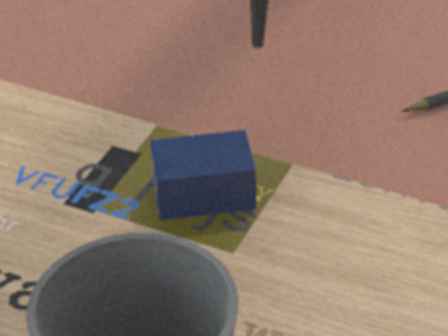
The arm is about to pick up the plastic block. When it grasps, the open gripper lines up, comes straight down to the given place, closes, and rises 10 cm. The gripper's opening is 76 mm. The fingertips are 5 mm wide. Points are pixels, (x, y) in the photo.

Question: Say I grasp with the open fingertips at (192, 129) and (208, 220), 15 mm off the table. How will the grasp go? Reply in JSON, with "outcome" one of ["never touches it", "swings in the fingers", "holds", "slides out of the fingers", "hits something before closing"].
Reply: {"outcome": "holds"}
